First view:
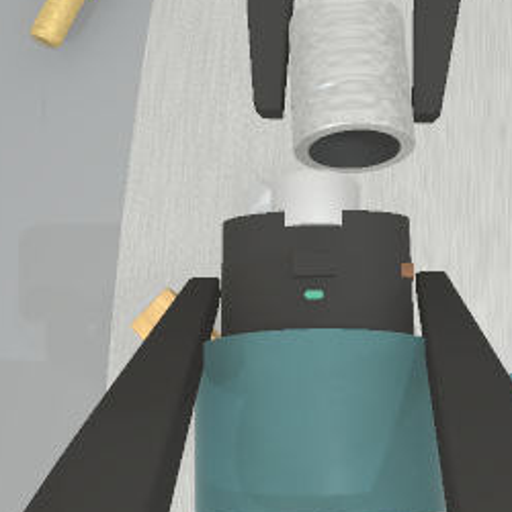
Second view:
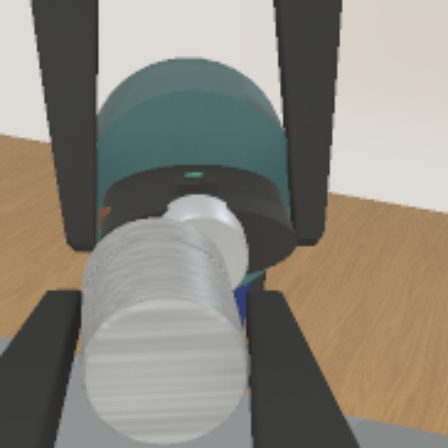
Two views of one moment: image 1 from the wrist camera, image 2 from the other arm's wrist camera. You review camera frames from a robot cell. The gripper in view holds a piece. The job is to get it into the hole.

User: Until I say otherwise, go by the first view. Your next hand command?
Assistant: Swing the piece's back end 2 degrees right, pivoting on its leading end. Shift the piece 8 mm right. Then slide it straight in.
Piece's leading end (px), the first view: (315, 185)
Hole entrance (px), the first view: (354, 150)
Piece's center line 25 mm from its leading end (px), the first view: (316, 311)
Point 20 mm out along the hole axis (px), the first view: (361, 246)
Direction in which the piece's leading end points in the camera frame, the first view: [-0.04, -0.94, 0.34]
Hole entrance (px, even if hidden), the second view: (155, 284)
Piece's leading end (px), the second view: (200, 261)
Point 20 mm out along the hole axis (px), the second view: (150, 236)
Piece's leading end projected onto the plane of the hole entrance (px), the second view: (203, 279)
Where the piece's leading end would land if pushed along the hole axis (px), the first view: (313, 151)

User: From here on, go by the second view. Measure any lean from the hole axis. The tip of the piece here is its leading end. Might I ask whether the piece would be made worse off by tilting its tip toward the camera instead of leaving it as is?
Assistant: Yes

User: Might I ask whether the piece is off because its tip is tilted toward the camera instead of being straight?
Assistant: Yes

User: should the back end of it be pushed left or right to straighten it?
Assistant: left

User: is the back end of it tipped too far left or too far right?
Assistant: right
